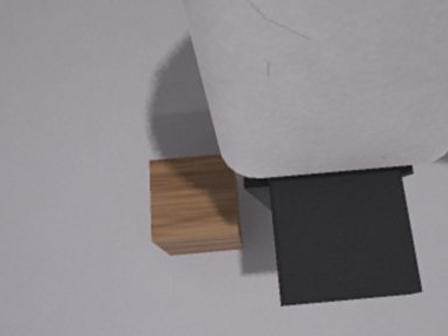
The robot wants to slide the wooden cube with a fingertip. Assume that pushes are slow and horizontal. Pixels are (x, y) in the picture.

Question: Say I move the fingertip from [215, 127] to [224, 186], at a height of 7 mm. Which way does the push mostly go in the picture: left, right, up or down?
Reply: down

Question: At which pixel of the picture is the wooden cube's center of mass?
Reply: [199, 207]

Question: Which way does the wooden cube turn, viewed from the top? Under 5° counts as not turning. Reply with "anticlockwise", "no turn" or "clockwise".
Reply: clockwise
